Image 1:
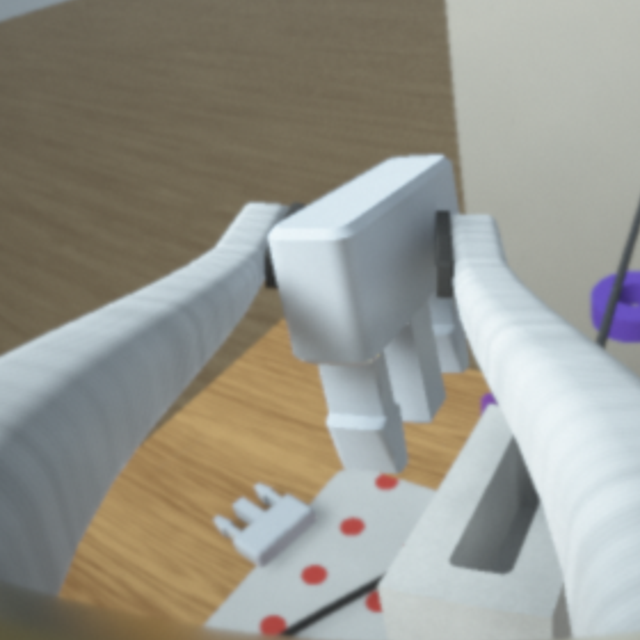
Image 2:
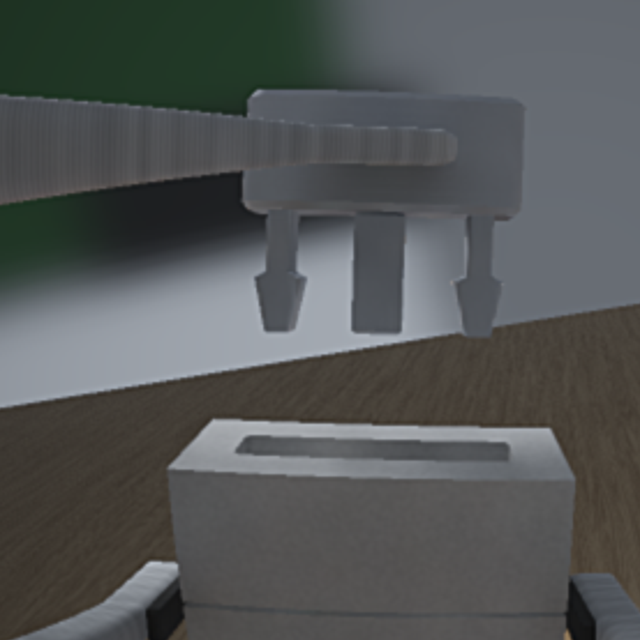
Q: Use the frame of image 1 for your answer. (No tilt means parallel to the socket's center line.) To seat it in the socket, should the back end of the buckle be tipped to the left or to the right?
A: right
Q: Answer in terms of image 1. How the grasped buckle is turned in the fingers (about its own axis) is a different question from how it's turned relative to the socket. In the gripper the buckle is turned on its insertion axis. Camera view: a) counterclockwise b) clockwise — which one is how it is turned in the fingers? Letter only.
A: b
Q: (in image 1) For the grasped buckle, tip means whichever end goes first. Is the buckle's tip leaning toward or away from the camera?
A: It's leaning toward the camera.
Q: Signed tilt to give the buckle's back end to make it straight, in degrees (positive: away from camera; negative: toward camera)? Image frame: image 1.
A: -2.0°
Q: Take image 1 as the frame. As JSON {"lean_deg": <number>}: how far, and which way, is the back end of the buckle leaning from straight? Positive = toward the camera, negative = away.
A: {"lean_deg": -2.0}
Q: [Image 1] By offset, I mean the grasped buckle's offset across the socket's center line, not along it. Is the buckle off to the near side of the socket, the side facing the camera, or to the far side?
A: far
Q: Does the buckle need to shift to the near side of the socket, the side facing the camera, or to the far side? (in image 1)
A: near
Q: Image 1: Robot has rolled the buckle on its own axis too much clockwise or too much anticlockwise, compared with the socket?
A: anticlockwise
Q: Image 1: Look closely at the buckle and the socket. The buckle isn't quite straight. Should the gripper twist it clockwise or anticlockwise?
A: clockwise
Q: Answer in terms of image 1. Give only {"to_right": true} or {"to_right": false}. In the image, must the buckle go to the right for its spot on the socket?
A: {"to_right": true}
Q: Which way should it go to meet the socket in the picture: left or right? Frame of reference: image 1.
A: Right
